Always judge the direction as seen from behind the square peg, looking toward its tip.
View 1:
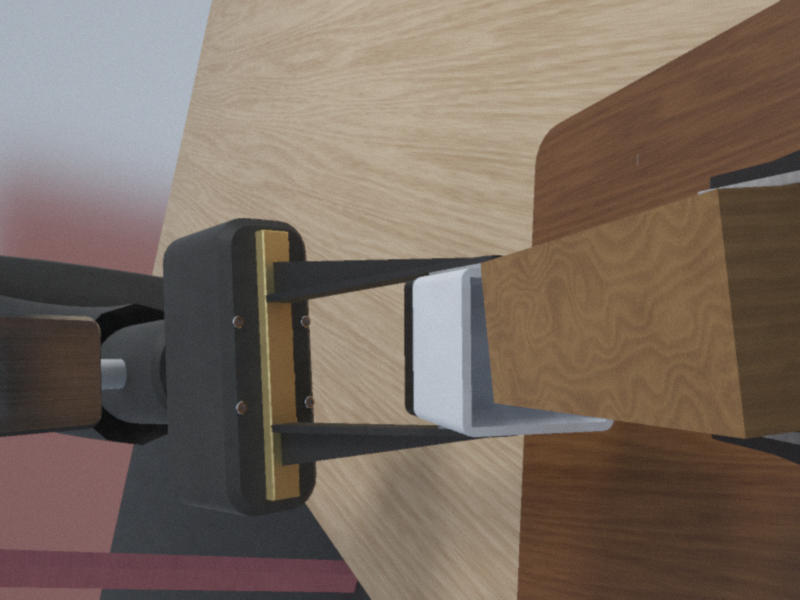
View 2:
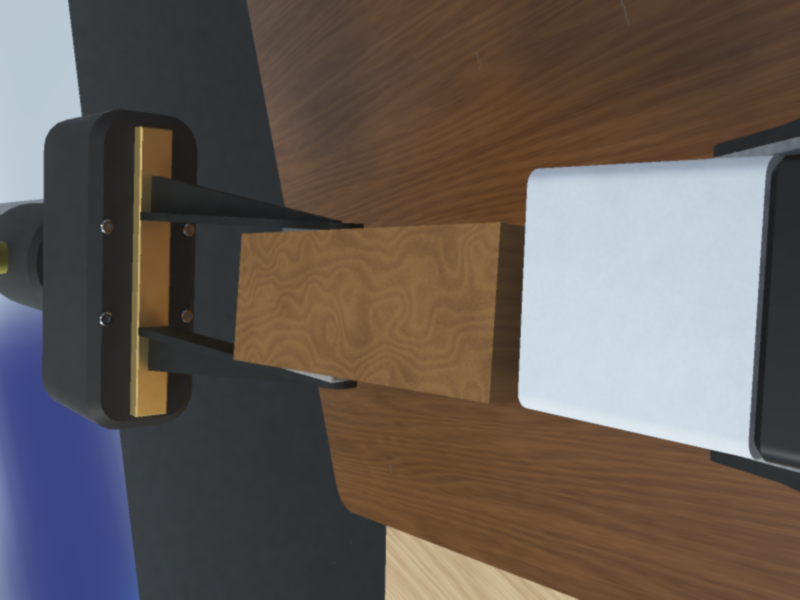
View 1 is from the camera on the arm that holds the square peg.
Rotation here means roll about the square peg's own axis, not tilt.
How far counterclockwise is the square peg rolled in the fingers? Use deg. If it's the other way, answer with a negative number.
4.6
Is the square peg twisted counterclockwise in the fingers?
Yes
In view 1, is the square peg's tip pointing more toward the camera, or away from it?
Away
